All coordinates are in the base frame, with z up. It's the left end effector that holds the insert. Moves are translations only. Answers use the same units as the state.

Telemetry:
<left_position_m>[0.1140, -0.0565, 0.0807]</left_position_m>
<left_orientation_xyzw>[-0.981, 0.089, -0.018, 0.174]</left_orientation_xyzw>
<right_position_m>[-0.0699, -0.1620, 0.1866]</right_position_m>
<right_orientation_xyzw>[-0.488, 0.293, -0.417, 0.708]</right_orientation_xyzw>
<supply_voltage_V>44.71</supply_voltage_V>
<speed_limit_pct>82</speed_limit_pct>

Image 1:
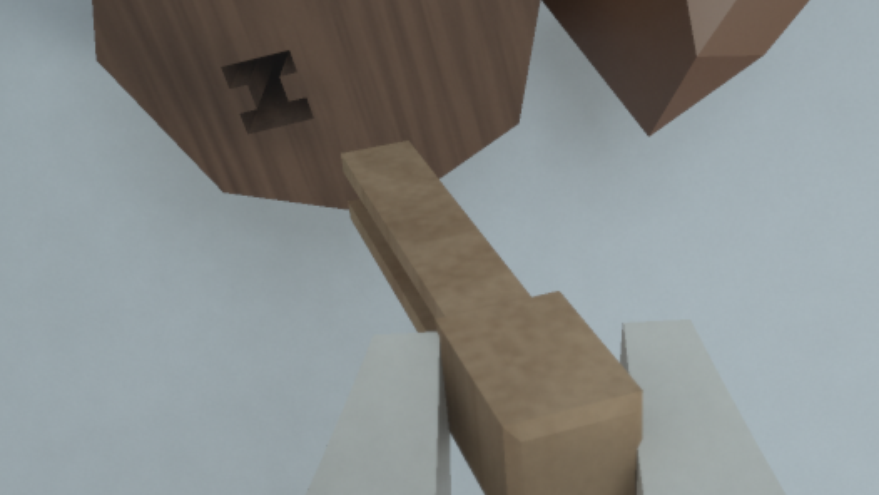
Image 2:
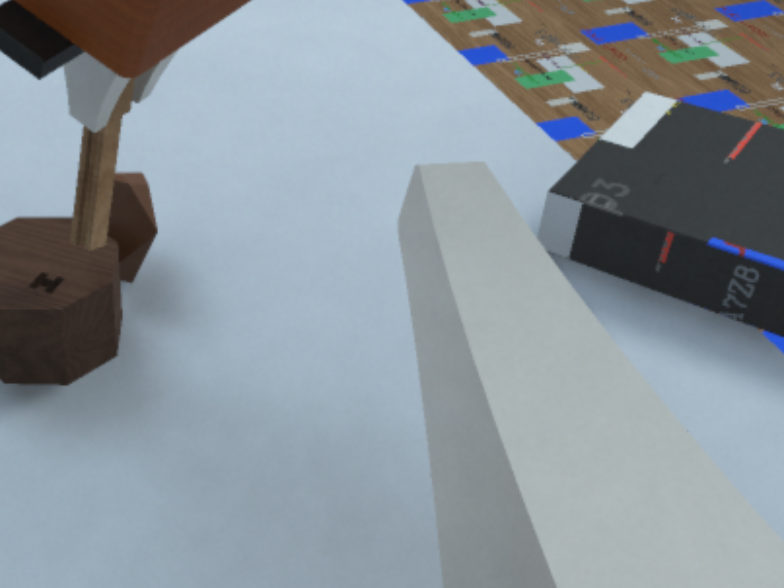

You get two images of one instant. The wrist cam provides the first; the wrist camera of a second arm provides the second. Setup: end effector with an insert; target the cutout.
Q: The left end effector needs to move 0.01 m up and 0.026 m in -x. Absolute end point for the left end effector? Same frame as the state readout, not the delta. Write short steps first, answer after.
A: Now at [0.1140, -0.0565, 0.0807]
Move by [-0.0260, 0.0000, 0.0100]
x: 0.1140 - 0.0260 = 0.0880
y: -0.0565 + 0.0000 = -0.0565
z: 0.0807 + 0.0100 = 0.0907
Answer: [0.0880, -0.0565, 0.0907]
